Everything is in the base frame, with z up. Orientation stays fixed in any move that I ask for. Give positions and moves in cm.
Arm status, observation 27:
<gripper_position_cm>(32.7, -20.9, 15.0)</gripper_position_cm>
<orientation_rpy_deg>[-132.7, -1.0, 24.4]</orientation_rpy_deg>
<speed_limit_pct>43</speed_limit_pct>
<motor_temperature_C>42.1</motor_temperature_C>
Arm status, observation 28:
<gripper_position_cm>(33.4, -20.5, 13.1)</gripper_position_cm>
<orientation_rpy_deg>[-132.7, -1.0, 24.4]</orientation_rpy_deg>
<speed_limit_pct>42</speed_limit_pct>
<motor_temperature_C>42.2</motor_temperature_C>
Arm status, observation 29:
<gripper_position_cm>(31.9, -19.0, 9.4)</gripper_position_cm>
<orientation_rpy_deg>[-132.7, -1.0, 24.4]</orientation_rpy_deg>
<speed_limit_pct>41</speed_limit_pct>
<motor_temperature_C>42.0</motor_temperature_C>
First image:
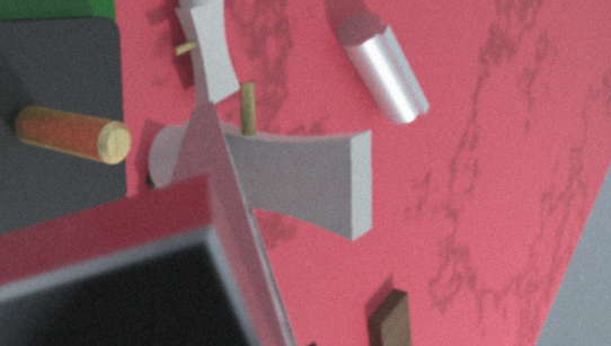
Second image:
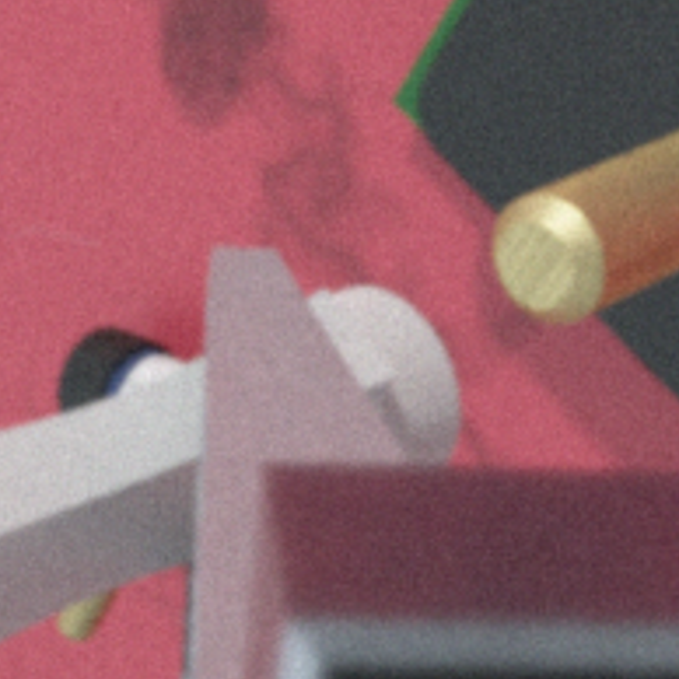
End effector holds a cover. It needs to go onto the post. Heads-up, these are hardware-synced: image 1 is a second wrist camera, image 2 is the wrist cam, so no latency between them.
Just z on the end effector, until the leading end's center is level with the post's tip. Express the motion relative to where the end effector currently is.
(0.0, 0.0, -2.3)
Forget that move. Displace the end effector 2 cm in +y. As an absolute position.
(31.9, -17.0, 9.4)
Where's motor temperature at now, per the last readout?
42.0 C
